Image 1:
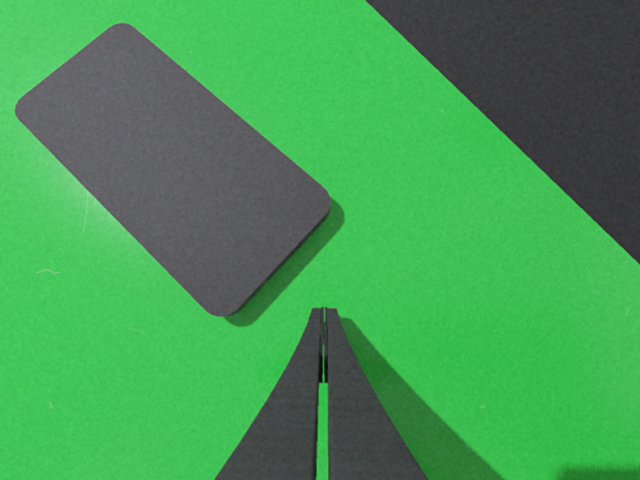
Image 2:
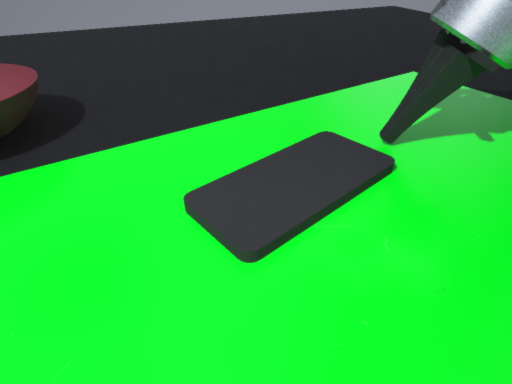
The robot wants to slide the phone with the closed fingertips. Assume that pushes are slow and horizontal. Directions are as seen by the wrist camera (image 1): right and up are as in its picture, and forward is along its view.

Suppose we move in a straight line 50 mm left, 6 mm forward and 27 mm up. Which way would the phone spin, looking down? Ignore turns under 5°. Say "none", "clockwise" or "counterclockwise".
clockwise
